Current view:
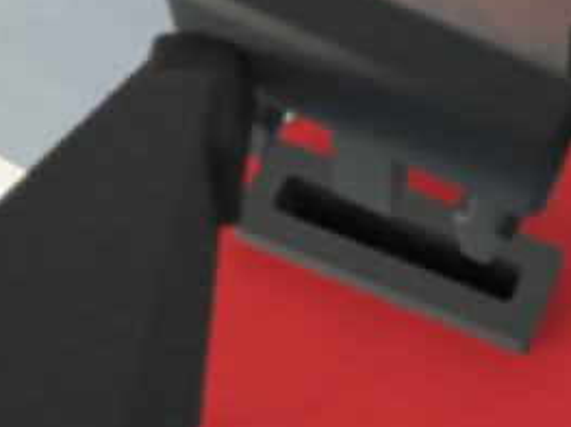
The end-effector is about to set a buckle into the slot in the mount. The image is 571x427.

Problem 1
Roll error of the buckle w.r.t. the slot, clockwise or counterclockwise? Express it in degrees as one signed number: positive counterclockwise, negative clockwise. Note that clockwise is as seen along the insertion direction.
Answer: -3
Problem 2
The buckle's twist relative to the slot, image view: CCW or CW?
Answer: CW
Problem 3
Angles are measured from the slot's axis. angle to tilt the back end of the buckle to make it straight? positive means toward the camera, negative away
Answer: +2°
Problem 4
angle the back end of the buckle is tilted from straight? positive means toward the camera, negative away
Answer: -2°
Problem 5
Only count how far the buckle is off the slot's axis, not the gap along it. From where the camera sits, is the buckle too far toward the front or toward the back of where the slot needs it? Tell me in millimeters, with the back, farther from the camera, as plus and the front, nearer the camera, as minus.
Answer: -5.0 mm
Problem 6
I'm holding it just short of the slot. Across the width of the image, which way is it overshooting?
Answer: To the left.
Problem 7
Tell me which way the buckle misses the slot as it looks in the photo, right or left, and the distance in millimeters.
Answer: Left, 2.5 millimeters
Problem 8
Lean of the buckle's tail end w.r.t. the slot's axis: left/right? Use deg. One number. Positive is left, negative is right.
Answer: -2
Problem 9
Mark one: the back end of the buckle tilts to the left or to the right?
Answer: right
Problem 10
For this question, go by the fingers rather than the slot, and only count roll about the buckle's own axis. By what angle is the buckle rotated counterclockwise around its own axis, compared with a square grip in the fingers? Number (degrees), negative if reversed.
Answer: -27
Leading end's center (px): [370, 189]
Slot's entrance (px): [396, 237]
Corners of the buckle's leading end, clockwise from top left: [256, 117], [505, 229], [488, 265], [237, 150]
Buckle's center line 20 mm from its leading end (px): [370, 100]
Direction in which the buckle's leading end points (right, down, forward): [-0.05, 0.42, 0.90]
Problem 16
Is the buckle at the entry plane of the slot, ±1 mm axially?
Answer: No
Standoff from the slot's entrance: 30.5 mm
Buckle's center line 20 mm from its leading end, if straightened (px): [361, 108]
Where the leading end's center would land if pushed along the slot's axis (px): [380, 277]
